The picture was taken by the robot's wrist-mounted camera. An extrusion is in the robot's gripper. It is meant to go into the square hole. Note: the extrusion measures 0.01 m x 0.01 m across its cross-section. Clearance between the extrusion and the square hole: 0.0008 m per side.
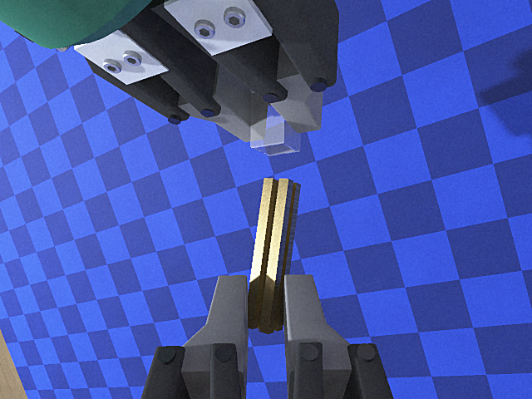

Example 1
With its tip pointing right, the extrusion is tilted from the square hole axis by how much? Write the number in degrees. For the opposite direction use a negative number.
7.5
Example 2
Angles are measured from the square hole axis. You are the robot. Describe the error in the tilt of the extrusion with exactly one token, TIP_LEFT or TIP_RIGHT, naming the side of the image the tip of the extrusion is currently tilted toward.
TIP_RIGHT
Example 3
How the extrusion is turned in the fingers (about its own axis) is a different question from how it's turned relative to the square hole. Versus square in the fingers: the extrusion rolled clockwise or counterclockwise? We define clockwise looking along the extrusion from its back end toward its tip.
counterclockwise
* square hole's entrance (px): (276, 149)
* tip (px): (282, 181)
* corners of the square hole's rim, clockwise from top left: (254, 148), (282, 144), (296, 151), (270, 155)
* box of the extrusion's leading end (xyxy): [264, 178, 301, 184]
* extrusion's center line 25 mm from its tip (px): (273, 249)
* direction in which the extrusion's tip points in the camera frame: [0.13, -0.99, 0.10]
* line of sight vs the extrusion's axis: 79.8 degrees
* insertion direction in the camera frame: [0.00, -1.00, 0.10]
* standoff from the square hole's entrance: 12.5 mm
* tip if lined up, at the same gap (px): (276, 182)
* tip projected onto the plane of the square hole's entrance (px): (282, 147)
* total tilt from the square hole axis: 7.6 degrees
